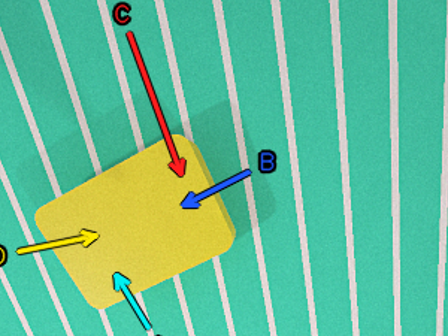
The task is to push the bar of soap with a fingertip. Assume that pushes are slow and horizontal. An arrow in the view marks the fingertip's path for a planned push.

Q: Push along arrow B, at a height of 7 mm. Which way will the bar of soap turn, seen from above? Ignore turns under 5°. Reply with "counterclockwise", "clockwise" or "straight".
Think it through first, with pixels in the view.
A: The push goes from [248, 172] to [184, 205].
In the view, it goes mostly left.
The center of mass is at [142, 227].
The push's line passes through the center of mass.
Pushing left, through the center of mass, slides it with almost no turn.
Answer: straight
